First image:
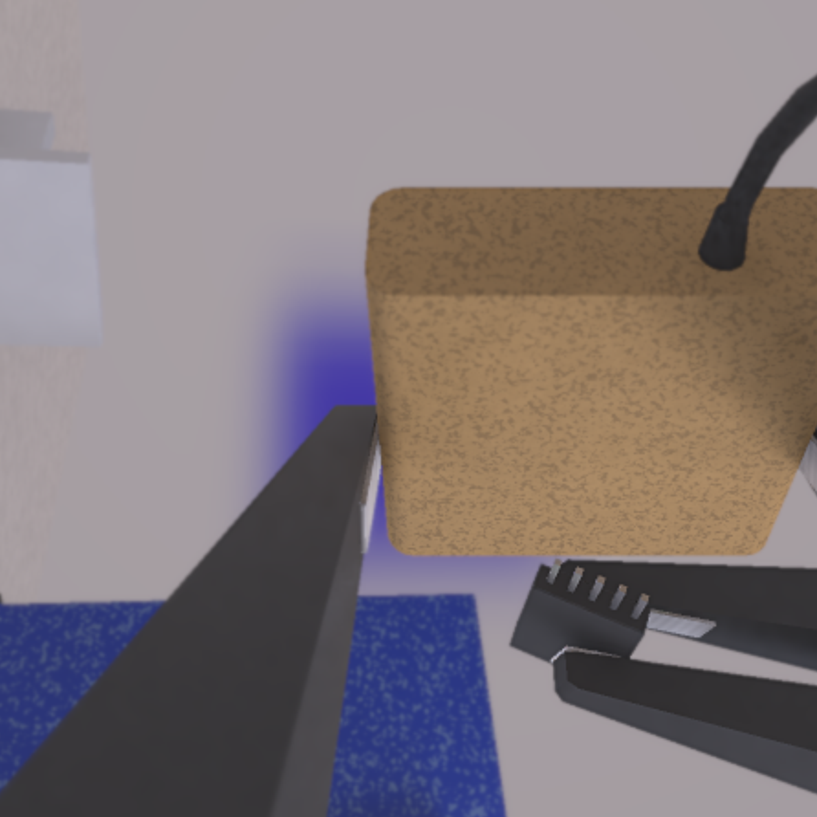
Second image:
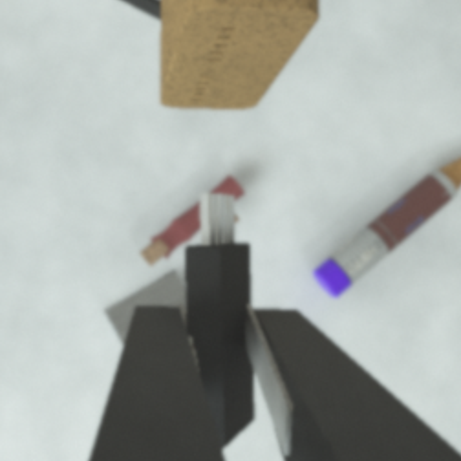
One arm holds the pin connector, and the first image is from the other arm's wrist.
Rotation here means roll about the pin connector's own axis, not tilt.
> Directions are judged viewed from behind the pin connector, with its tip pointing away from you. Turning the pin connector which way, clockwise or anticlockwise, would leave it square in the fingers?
Clockwise
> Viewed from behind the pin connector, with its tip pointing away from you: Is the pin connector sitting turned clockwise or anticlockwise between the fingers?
Anticlockwise
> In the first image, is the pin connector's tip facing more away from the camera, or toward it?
Toward
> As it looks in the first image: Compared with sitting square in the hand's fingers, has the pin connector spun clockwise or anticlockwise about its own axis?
Clockwise
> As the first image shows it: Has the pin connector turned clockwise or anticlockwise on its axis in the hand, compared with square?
Clockwise
